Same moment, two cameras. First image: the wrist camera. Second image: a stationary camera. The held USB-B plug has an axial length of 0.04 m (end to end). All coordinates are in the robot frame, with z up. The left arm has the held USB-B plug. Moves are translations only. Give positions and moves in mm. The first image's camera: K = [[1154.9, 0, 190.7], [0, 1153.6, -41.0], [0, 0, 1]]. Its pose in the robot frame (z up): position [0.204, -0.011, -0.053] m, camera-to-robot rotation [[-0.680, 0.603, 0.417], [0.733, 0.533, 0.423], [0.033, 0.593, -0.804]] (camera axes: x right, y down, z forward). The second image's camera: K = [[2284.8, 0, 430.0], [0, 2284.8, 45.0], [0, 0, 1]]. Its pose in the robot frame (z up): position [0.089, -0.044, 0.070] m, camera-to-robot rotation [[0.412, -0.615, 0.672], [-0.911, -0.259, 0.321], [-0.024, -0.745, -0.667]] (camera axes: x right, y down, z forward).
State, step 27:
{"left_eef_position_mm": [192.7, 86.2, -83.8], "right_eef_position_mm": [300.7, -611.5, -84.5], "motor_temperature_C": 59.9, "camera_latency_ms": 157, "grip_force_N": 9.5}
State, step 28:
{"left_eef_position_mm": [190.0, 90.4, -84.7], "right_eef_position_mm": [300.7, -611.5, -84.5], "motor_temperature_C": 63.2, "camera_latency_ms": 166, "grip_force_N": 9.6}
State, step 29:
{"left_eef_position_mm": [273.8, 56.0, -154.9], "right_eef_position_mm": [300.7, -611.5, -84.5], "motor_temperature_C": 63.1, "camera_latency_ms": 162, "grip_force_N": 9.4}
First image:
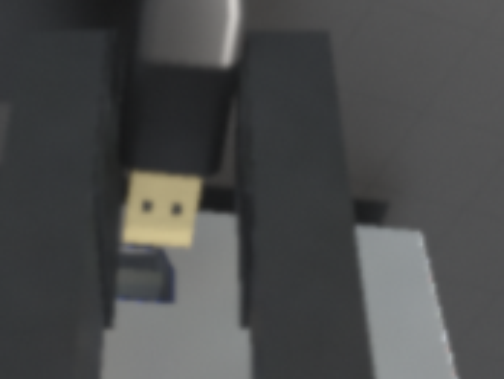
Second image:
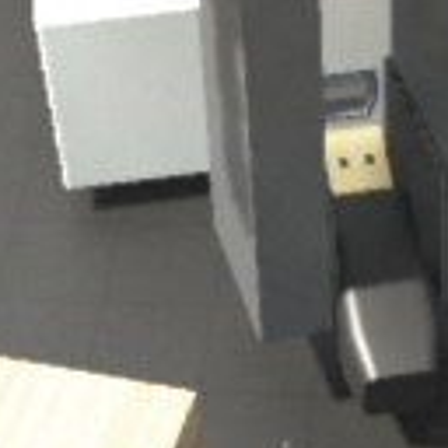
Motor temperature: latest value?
63.1 C
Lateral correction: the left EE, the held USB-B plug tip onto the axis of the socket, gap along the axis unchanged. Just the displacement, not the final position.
[0.4, -0.5, -2.0]
